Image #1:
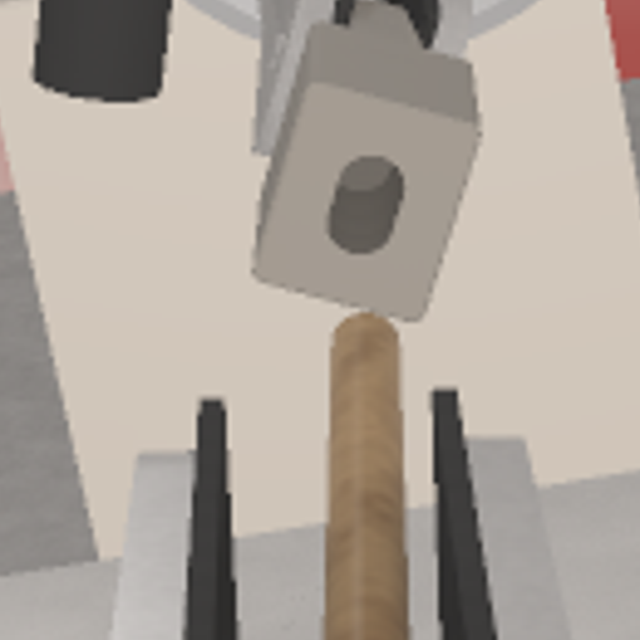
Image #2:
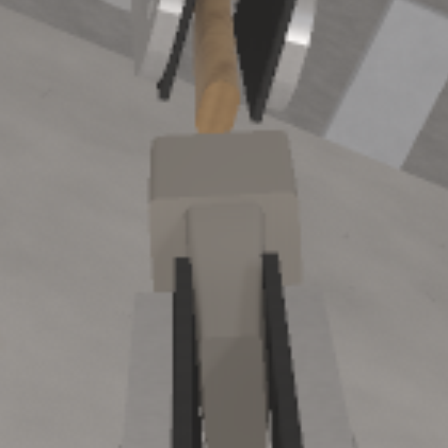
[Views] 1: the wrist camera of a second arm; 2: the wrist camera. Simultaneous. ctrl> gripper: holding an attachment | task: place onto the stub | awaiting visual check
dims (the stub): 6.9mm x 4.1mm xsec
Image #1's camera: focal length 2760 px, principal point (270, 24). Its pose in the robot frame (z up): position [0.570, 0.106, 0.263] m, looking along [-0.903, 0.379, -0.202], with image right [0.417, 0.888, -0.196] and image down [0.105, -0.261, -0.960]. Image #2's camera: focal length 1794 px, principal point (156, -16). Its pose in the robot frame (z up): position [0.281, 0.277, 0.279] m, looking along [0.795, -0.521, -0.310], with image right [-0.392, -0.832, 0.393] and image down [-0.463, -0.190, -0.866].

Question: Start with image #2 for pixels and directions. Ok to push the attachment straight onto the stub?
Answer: Not yet. Twist the attachment 18° clockwise, as seen from its tail end. Then guide it straight on.
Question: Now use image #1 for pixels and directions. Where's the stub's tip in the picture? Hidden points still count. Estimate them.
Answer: (366, 366)
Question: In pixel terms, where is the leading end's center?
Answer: (365, 205)
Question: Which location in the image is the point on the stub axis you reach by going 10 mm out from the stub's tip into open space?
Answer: (366, 303)
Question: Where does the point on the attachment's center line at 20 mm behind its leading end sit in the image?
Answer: (365, 116)
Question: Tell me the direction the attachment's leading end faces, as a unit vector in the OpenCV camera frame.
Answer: [-0.03, 0.28, -0.96]
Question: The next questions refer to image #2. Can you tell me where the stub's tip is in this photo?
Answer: (217, 111)
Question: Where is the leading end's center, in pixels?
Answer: (223, 209)
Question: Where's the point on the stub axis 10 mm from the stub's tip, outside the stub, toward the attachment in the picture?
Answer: (219, 143)
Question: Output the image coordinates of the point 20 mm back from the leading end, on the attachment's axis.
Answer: (228, 302)
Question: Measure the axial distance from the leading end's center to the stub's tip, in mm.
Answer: 28.0
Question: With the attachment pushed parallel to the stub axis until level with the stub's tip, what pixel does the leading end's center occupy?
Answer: (217, 110)
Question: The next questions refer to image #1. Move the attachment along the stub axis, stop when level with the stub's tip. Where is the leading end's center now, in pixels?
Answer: (366, 365)
